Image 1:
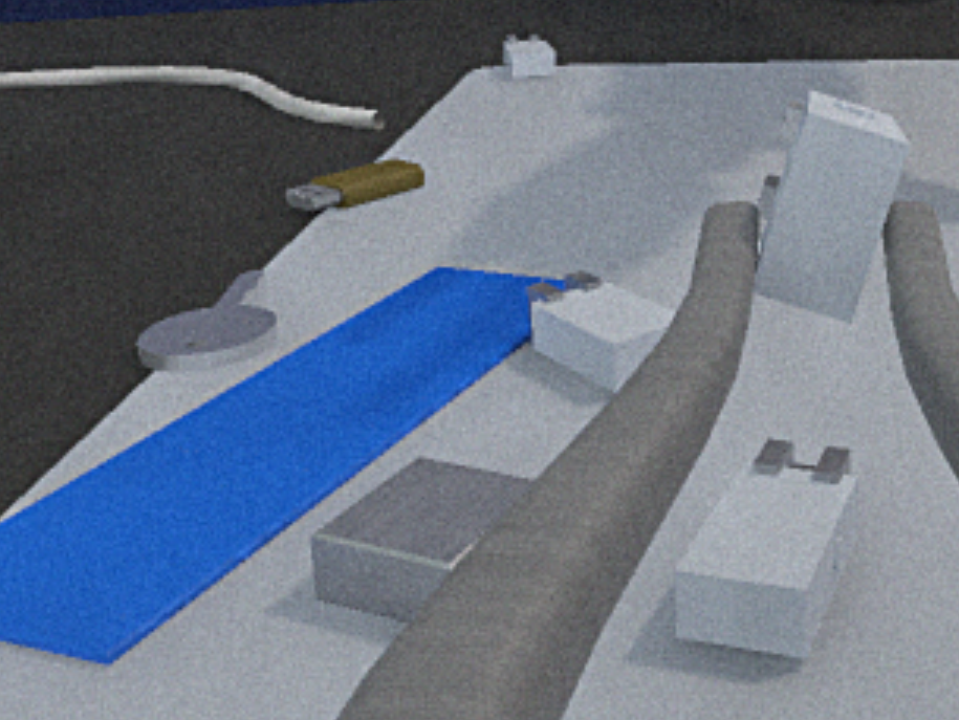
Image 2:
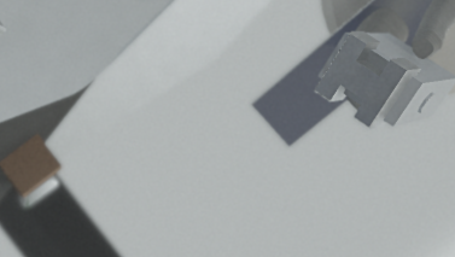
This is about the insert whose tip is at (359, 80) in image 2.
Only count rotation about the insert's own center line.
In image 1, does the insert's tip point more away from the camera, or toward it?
away

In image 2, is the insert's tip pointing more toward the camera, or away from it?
toward

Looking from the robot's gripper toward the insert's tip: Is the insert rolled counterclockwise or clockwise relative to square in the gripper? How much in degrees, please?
clockwise, 18°

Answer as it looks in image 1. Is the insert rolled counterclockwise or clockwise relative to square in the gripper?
clockwise

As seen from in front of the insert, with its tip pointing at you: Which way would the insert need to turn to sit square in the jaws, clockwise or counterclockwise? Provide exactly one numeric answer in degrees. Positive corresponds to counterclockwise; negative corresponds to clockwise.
-18
